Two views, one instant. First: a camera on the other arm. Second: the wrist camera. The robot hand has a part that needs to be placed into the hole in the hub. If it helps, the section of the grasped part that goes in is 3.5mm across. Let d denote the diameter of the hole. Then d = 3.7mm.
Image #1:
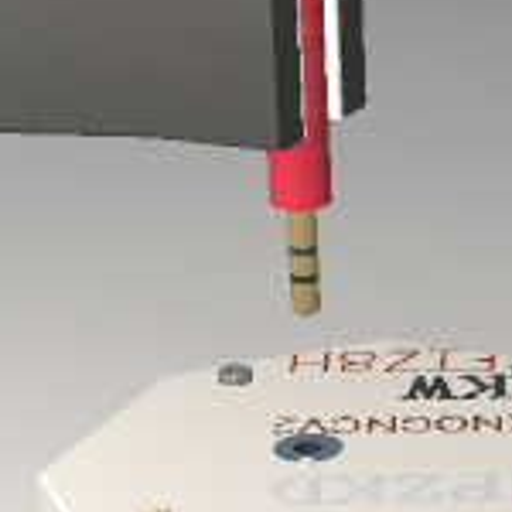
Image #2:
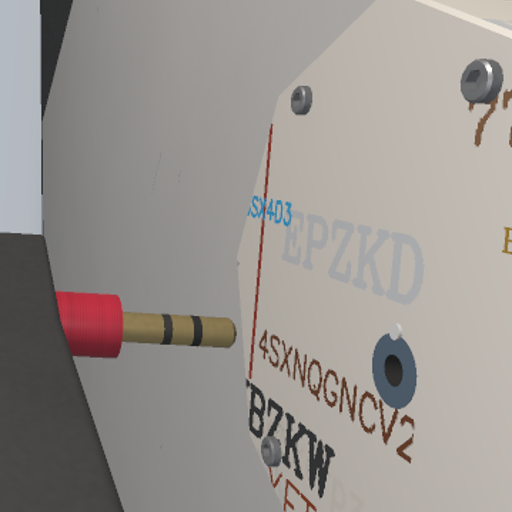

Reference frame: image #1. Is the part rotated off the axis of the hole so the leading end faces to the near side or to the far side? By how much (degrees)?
0°
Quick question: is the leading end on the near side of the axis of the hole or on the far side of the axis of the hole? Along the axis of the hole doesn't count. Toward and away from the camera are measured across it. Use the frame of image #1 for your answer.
Near side
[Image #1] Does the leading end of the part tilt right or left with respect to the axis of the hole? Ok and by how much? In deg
0°
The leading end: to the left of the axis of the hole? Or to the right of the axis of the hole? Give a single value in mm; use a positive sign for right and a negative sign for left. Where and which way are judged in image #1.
0.6
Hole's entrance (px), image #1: x=308, y=447
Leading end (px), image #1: x=306, y=311
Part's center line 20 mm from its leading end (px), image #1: x=298, y=151
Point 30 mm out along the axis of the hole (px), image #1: x=296, y=219
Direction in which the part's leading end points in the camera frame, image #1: [0.01, 0.89, 0.45]
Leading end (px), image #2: x=232, y=333
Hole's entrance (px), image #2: x=393, y=370
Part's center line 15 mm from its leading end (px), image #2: x=107, y=325
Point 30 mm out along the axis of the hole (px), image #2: x=143, y=356
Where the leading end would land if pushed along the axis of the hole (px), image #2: x=391, y=342
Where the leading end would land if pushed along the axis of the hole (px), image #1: x=313, y=458
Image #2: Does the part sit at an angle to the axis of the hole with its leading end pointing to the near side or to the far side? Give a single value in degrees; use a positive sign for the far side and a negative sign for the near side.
0
